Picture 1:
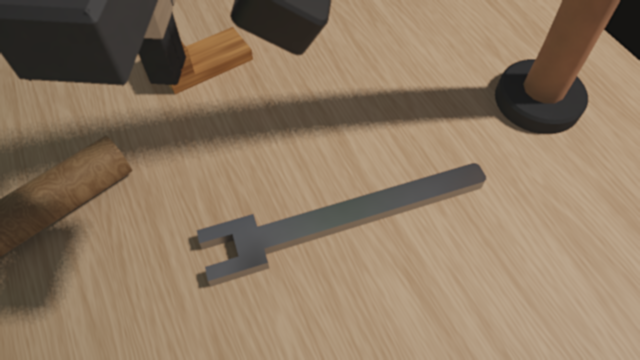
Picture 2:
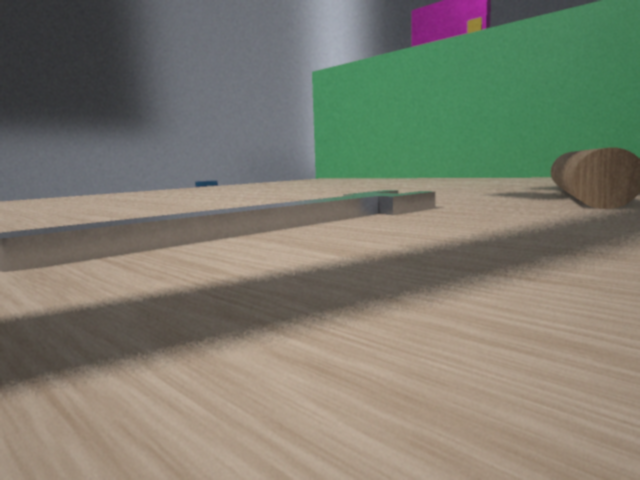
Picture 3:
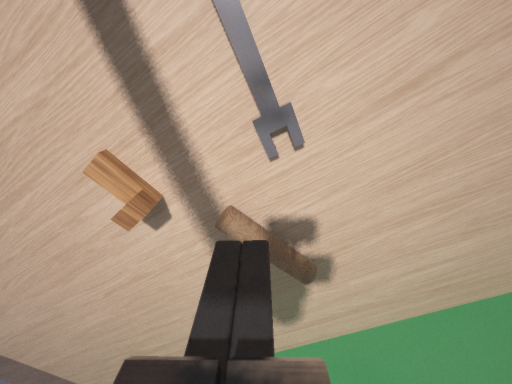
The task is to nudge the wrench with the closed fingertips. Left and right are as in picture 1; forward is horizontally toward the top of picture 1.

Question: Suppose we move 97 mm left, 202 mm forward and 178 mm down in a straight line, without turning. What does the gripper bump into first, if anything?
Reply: The stepped block
